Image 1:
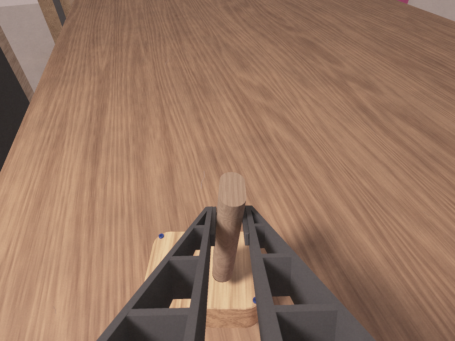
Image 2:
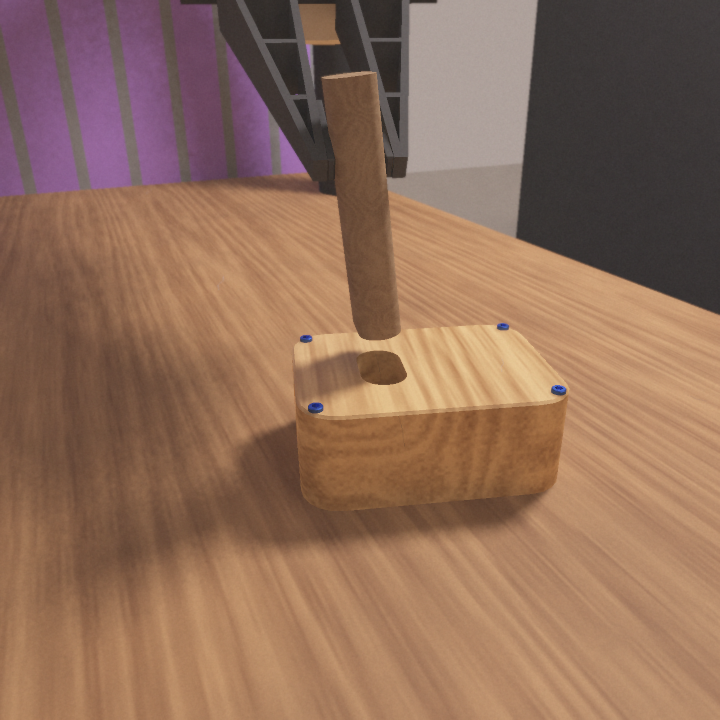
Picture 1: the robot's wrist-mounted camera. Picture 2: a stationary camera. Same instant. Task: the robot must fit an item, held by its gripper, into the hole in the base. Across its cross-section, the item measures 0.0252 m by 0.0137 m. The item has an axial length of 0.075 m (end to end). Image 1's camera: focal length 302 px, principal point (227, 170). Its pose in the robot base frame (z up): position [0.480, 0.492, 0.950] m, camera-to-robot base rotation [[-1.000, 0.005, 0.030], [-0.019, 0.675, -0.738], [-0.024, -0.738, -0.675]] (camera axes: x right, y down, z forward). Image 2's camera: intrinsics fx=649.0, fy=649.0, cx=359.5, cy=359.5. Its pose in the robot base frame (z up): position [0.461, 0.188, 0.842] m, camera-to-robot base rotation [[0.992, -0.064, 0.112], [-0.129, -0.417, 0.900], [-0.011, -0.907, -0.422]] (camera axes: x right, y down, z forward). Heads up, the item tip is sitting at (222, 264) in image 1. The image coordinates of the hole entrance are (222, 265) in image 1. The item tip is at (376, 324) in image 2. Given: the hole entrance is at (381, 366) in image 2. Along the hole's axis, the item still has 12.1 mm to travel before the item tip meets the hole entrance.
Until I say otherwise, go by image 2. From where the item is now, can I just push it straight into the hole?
Not yet. Tilt the item's top 5.9° right, pivoting on its bottom. Turn it 2.1° clockwise, as seen from its top. Move the item 1.5 mm right and 6.4 mm toward the camera. Then guide it straight in.
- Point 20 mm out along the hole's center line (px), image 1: (221, 250)
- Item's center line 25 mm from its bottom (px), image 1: (225, 244)
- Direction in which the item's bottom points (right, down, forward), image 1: [-0.08, 0.74, 0.67]
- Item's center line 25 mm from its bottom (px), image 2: (368, 251)
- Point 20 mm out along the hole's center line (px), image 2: (381, 309)
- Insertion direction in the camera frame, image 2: [0.01, 0.91, 0.42]
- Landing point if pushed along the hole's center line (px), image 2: (376, 358)
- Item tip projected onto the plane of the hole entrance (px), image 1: (223, 273)
